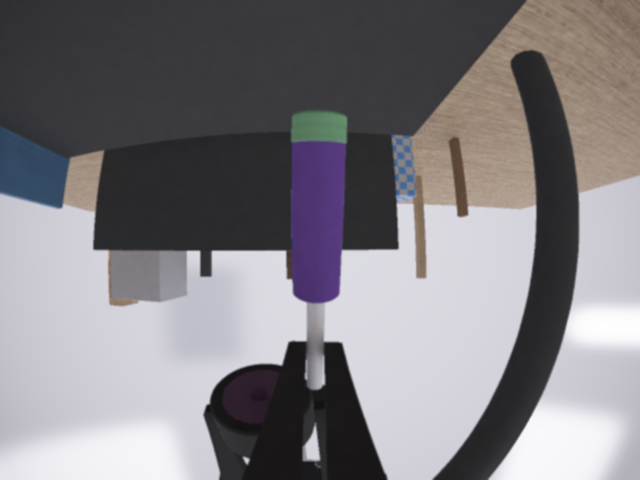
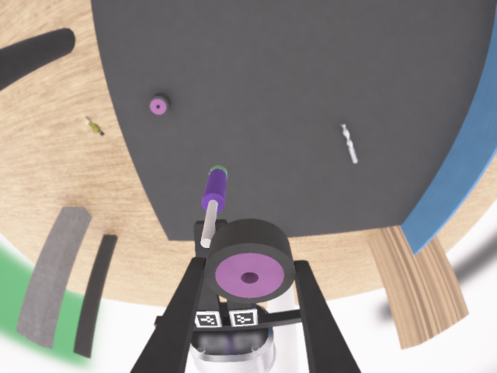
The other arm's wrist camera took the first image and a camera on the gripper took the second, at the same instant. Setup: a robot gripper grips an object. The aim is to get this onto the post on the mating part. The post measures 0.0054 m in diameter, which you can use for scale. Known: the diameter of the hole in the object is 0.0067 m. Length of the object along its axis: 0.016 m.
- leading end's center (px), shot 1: (259, 394)
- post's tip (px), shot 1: (314, 384)
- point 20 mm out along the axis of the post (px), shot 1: (314, 419)
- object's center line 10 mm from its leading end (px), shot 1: (264, 412)
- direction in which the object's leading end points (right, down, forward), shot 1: [-0.05, -0.96, -0.26]
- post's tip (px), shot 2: (206, 243)
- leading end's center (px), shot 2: (249, 250)
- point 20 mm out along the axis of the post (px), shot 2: (201, 277)
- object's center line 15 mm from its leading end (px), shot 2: (249, 276)
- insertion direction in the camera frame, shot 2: [-0.06, -0.41, 0.91]
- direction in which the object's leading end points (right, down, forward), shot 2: [0.01, -0.42, 0.91]
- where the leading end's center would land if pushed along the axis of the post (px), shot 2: (249, 249)
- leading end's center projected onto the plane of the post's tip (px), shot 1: (259, 391)

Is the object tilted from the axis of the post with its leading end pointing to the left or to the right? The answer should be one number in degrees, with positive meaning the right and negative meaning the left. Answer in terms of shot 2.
4

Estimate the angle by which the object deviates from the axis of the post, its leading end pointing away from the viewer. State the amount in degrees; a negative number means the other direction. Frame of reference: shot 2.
0

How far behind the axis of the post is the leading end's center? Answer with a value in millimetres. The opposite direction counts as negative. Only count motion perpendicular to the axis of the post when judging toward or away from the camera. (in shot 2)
2

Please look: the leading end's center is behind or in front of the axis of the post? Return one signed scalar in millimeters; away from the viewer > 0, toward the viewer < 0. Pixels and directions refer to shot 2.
2

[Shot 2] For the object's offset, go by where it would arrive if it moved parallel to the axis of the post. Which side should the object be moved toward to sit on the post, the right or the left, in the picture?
left

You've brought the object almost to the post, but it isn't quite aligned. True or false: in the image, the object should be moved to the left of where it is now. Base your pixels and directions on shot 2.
True

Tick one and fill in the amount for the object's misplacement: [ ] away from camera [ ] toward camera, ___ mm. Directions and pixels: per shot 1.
Toward camera, 2 mm

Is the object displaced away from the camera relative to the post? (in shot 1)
No
